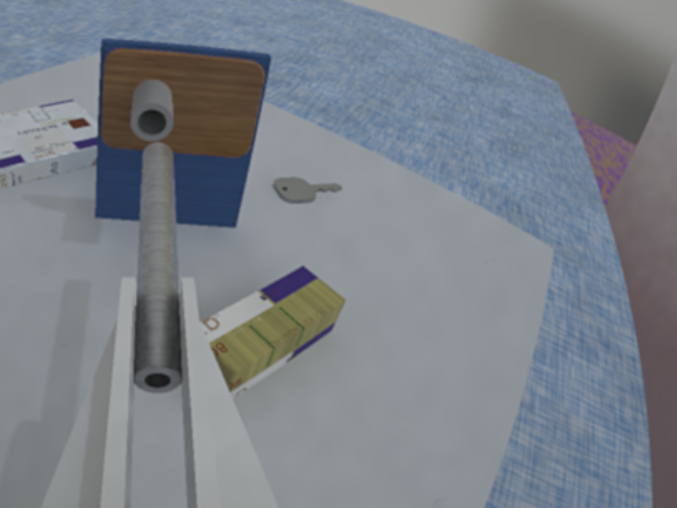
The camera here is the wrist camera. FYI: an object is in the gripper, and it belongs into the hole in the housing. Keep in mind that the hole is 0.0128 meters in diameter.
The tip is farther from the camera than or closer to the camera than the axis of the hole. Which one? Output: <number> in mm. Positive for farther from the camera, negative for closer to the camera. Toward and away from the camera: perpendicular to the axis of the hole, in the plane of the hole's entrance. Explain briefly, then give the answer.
Tip at (158, 155), hole at (151, 122)
Gap along the axis ≈ 28.2 mm
Pushed straight in, it lands at (158, 123)
Its miss has a component of 0.5 px farther from the camera
Scale that way ≈ 2.02 px/mm
Offset = 0.5 / 2.02 = 0.2 mm
Final answer: +0.2
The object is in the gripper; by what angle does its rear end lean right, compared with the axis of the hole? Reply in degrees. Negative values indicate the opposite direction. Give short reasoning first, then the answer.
Tip at (158, 155)
50 mm back along its center line: (157, 236)
If it were straight, that would be at (157, 236)
The difference has a component of 0.0 px left
At about 3.17 px/mm, that's 0.0 / 3.17 = 0.0 mm
Its rear end leans asin(0.0 / 50) = 0° that way
Final answer: 0
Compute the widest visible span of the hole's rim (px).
29
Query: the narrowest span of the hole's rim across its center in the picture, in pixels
26
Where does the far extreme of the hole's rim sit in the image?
(151, 135)
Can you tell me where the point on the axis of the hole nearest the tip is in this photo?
(151, 155)
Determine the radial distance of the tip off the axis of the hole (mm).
2.7
